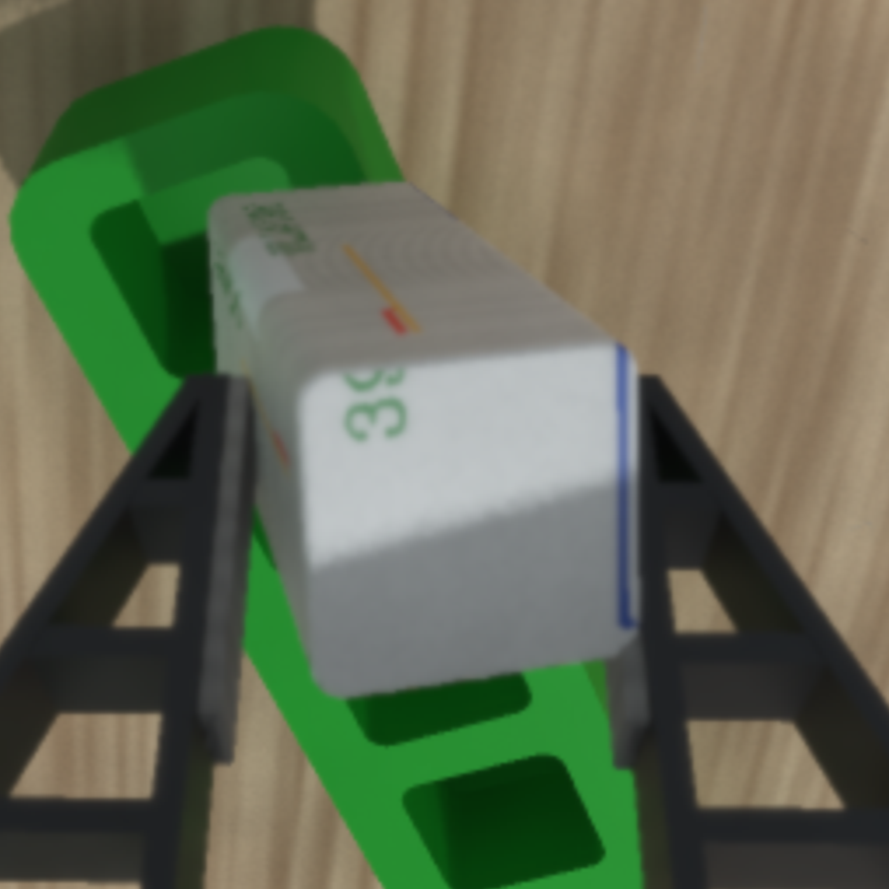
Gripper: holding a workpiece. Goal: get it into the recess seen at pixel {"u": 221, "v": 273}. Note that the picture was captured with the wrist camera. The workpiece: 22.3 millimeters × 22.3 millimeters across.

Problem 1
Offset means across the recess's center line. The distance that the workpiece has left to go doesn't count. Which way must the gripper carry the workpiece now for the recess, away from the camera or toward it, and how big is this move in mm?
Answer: Away from the camera, 7.8 mm.
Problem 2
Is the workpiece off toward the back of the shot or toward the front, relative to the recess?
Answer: Toward the front
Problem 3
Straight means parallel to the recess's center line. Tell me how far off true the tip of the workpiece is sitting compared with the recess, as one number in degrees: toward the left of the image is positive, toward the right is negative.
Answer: 10°
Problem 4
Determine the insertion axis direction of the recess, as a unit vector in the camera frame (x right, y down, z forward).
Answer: [0.03, -0.46, 0.89]
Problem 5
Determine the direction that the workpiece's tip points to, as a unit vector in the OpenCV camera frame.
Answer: [-0.21, -0.19, 0.96]
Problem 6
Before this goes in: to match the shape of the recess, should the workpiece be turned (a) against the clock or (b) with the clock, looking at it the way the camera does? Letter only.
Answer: a
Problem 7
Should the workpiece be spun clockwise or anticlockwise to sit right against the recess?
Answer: anticlockwise
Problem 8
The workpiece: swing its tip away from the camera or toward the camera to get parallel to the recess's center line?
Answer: toward
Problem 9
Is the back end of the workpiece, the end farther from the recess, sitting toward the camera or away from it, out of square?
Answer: Toward the camera
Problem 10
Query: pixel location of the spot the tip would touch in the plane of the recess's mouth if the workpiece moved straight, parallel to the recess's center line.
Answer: [327, 232]
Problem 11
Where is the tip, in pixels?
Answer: [320, 292]
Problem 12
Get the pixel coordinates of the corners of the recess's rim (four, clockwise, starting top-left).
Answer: [79, 219], [275, 150], [358, 325], [171, 385]
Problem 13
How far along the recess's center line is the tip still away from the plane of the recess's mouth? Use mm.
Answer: 13.2 mm
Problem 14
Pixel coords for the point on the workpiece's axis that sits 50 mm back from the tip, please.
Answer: [441, 470]
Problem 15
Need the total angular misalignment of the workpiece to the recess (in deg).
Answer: 21 degrees
